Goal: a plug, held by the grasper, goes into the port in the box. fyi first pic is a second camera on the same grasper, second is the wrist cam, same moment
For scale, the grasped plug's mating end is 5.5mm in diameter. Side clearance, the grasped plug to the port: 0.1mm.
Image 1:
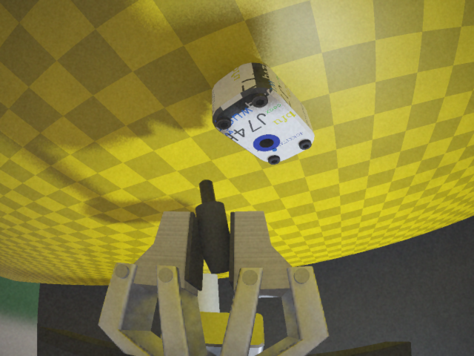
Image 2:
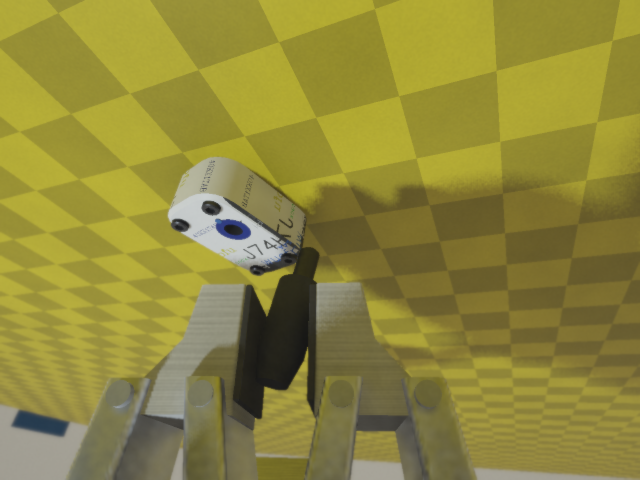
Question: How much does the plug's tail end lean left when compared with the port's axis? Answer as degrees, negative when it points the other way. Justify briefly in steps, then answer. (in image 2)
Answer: Tip at [310, 251]
30 mm back along its center line: [279, 358]
If it were straight, that would be at [295, 363]
The difference has a component of 17.7 px left
At about 4.44 px/mm, that's 17.7 / 4.44 = 4.0 mm
Its tail end leans asin(4.0 / 30) = 8° that way, so its tip points right
Answer: 8

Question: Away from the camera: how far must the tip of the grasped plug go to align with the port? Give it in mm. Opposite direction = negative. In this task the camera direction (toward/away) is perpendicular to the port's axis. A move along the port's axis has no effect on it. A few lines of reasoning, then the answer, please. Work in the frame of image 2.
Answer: Image 2: tip at [310, 251], port at [233, 229]
Image 1: tip at [205, 181], port at [266, 143]
Let g be the gap along the axis, d the offset away from image 2's camera, and s the offset to the right in image 2
s ≈ 22.5 mm
In image 2 it looks 0.4 mm out along the axis: 0.84 g + 0.53 d - 0.06 s = 0.4
In image 1 it looks 10.6 mm out along the axis: 0.8 g - 0.56 d - 0.24 s = 10.6
Solving: g = 10.6 mm, d = -13.5 mm
Answer: 13.5

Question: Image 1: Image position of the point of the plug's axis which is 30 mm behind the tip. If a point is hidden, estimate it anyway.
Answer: [218, 256]

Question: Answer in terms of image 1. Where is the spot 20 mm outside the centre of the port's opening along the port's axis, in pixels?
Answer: [274, 188]

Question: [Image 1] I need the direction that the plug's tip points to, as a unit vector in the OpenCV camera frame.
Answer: [-0.20, -0.87, 0.45]

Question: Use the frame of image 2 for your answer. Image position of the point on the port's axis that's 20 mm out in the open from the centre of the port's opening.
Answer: [217, 289]

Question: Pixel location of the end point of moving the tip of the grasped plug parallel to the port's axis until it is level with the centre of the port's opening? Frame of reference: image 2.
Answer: [314, 219]

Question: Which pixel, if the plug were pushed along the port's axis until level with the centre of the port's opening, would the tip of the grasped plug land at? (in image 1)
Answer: [205, 159]
